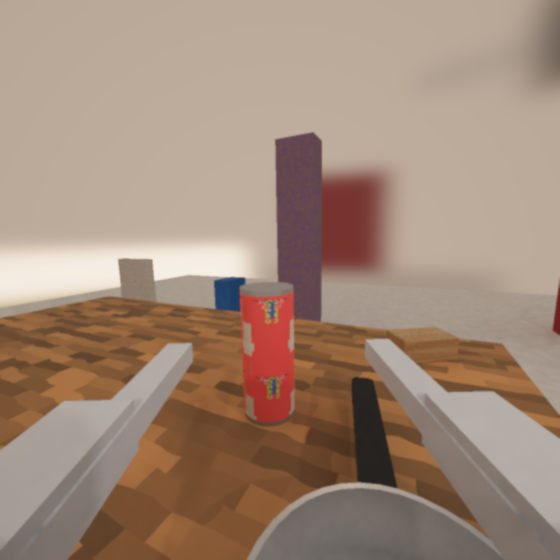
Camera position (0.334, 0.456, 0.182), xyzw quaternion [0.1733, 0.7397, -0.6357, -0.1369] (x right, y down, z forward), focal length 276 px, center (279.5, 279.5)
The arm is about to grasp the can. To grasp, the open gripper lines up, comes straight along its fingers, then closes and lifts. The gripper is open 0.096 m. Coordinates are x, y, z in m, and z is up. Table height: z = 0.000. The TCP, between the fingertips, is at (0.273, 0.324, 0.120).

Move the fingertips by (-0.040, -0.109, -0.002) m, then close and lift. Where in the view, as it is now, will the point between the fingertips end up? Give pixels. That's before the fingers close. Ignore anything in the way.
(268, 304)

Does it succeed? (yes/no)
yes
